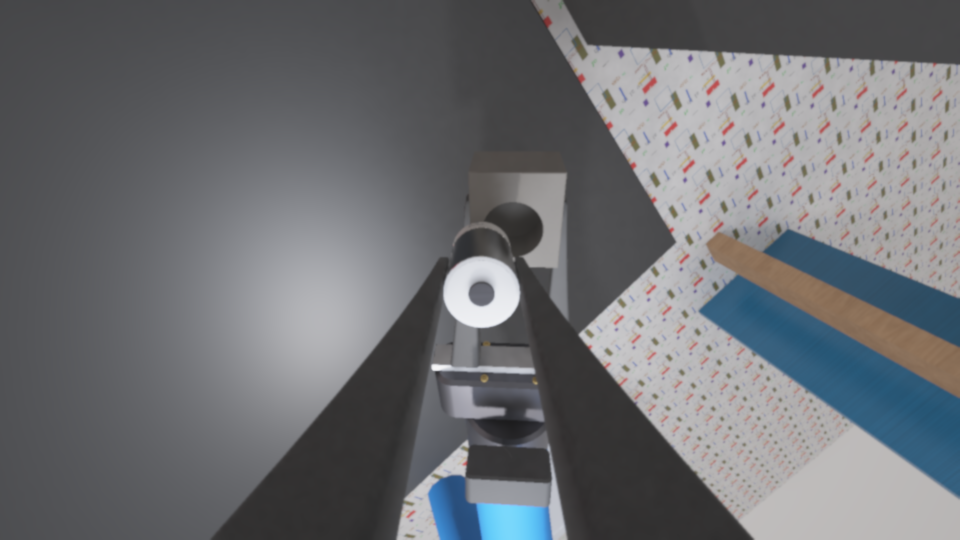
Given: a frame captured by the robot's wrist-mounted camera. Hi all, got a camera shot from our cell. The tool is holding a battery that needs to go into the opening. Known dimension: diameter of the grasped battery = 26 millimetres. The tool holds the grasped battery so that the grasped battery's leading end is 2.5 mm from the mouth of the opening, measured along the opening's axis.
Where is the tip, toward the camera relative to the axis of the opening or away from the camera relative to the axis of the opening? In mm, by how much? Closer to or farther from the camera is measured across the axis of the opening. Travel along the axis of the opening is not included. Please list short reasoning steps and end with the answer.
Tip at [481, 249], opening at [512, 230]
Gap along the axis ≈ 2.5 mm
Pushed straight in, it lands at [481, 247]
Its miss has a component of 18.6 px away from the camera
Scale that way ≈ 1.99 px/mm
Offset = 18.6 / 1.99 = 9.3 mm
=> 9.3 mm away

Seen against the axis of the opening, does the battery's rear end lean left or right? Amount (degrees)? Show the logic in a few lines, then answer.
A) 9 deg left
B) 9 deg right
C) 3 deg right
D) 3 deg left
Tip at [481, 249]
50 mm back along its center line: [481, 293]
If it were straight, that would be at [471, 317]
The difference has a component of 8.2 px right
At about 2.91 px/mm, that's 8.2 / 2.91 = 2.8 mm
Its rear end leans asin(2.8 / 50) = 3° that way, so its tip points left
=> C

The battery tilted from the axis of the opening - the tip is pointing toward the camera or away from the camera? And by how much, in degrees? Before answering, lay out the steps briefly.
If it were straight, the battery would be seen about 28° from end-on
It's seen about 17° from end-on
Its rear end leans 28 - 17 = 11° toward the camera, so its tip points away from the camera
=> 11 deg away

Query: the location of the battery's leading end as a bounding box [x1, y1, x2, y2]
[452, 221, 510, 276]

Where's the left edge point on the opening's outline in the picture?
[482, 228]

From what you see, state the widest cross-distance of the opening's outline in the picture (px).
61

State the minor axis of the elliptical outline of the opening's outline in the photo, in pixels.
55

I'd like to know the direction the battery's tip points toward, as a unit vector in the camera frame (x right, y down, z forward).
[0.00, -0.34, 0.94]
